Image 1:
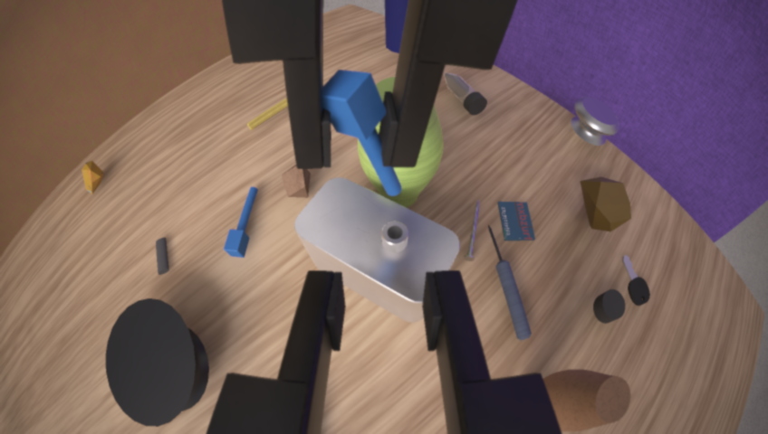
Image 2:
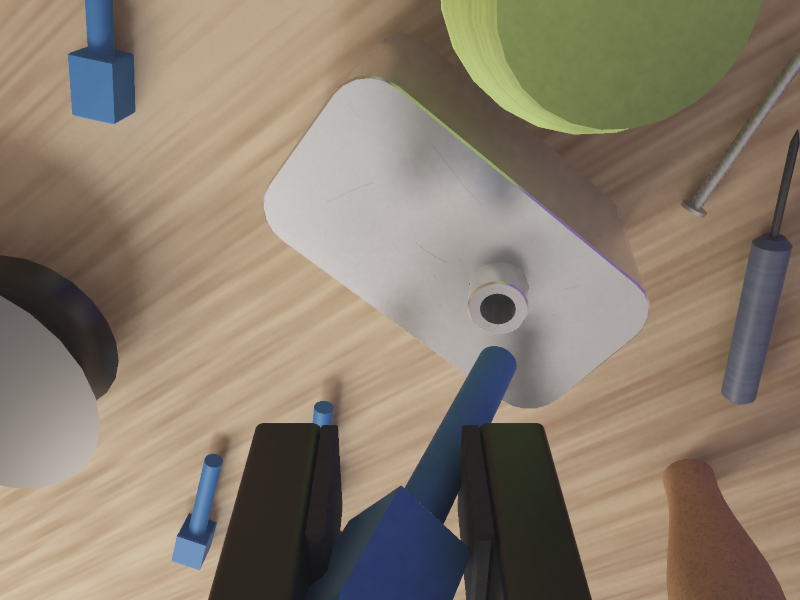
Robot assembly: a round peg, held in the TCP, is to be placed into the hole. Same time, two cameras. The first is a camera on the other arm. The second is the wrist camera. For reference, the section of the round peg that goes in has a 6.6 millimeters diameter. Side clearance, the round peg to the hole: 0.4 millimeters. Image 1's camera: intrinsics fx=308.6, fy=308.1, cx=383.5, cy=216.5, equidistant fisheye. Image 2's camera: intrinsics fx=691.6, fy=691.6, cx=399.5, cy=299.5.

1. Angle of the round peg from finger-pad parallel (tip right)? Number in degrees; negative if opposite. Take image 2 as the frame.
23
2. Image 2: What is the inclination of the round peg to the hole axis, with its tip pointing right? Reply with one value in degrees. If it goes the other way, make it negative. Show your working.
Tip at [497, 362]
30 mm back along its center line: [435, 484]
If it were straight, that would be at [492, 492]
The difference has a component of 58.5 px left
At about 7.53 px/mm, that's 58.5 / 7.53 = 7.8 mm
Its rear end leans asin(7.8 / 30) = 15° that way, so its tip points right
Answer: 15
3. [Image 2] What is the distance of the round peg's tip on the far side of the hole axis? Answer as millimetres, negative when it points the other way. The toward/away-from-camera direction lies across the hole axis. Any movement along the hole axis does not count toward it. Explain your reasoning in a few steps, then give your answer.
Image 2: tip at [497, 362], hole at [497, 309]
Image 1: tip at [393, 188], hole at [394, 232]
Let g be the gap along the axis, d the offset away from image 2's camera, and s the offset to the right in image 2
s ≈ 0.3 mm
In image 2 it looks 9.0 mm out along the axis: 0.51 g + 0.86 d = 9.0
In image 1 it looks 17.6 mm out along the axis: 0.46 g - 0.87 d + 0.15 s = 17.6
Solving: g = 27.3 mm, d = -5.7 mm
Answer: -5.7
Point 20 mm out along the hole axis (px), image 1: [395, 210]
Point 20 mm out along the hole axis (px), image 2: [495, 364]
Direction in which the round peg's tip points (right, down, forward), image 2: [0.39, -0.48, 0.79]
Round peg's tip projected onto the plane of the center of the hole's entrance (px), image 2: [500, 285]
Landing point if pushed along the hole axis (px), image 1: [393, 222]
